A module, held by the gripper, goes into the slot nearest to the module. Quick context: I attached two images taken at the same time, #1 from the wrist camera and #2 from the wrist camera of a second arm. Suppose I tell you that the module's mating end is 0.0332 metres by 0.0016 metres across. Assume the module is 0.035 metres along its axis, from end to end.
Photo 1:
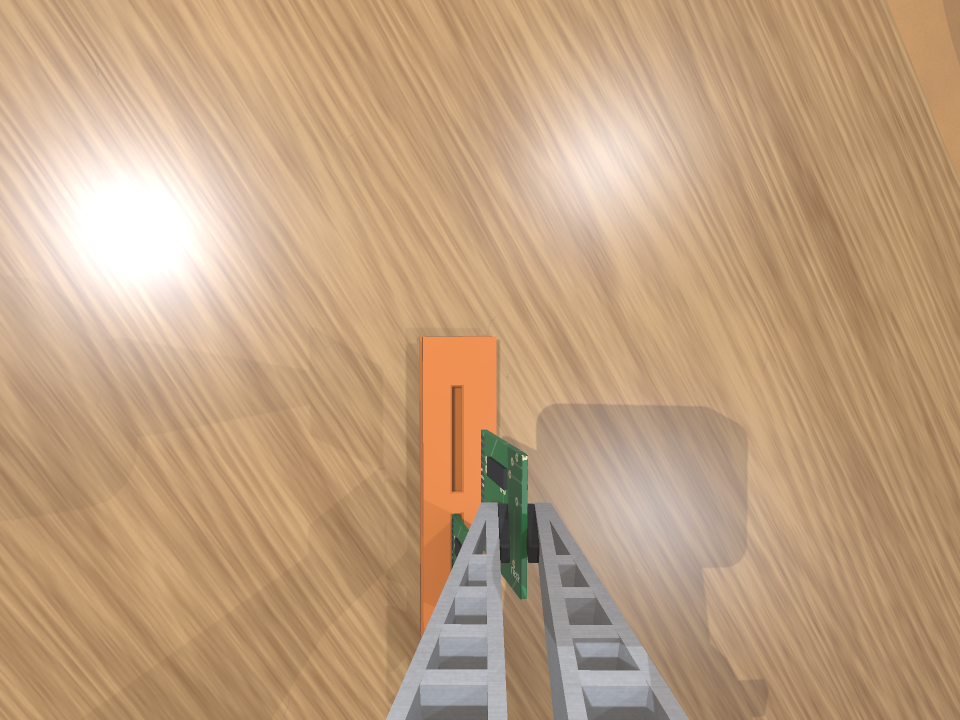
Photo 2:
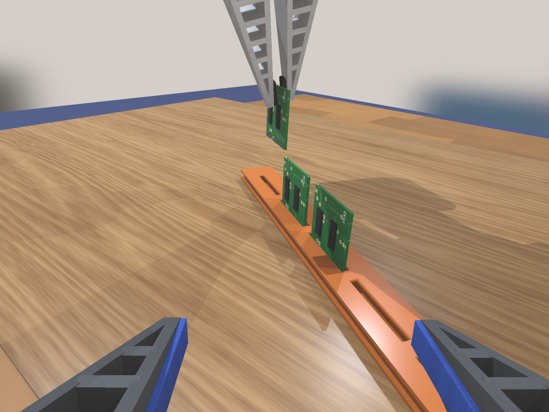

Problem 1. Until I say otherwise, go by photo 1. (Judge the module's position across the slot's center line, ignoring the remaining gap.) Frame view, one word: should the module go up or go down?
up
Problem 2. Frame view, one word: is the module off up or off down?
down
